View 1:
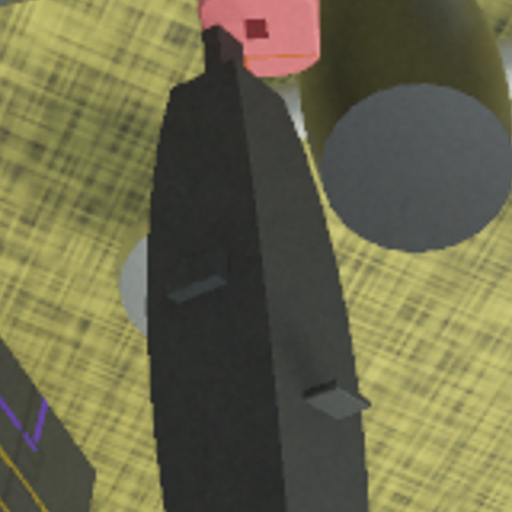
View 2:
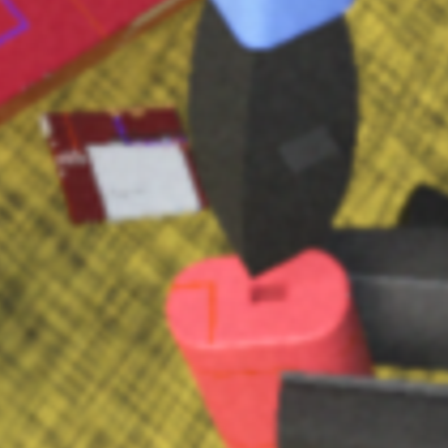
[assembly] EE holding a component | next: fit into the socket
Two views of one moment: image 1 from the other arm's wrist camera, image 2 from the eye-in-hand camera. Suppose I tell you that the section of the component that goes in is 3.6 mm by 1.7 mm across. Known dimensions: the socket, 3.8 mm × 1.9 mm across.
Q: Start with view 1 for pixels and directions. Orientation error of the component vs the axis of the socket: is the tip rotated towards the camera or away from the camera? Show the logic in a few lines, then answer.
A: If it were straight, the component would be seen about 64° from end-on
It's seen about 52° from end-on
Its tail end leans 64 - 52 = 12° towards the camera, so its tip points away from the camera
So: away

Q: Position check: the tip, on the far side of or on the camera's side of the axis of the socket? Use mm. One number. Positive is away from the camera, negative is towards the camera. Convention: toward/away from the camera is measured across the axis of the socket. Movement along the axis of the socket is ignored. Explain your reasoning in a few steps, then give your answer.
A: View 1: tip at (222, 36), socket at (255, 29)
View 2: tip at (266, 263), socket at (268, 292)
Let g be the gap along the axis, d the offset away from view 1's camera, and s the offset to the right in view 1
s ≈ -2.8 mm
In view 1 it looks 0.6 mm out along the axis: 0.9 g + 0.44 d + 0.01 s = 0.6
In view 2 it looks 0.8 mm across the axis (right is positive): -0.92 d - 0.39 s = 0.8
Solving: g = 0.5 mm, d = 0.3 mm
So: +0.3
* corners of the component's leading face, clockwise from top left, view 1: (201, 30), (218, 22), (242, 42), (226, 50)
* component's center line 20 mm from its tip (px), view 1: (243, 257)
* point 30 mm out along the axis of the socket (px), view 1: (264, 414)
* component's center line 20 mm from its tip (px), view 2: (270, 163)
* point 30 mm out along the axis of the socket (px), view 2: (202, 112)
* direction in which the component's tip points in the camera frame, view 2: [0.02, 0.62, 0.78]
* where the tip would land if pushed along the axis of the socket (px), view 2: (267, 266)
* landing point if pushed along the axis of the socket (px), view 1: (222, 31)

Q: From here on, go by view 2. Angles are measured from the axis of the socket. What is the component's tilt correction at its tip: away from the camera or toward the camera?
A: The tip needs 9° toward the camera.

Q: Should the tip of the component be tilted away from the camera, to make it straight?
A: No
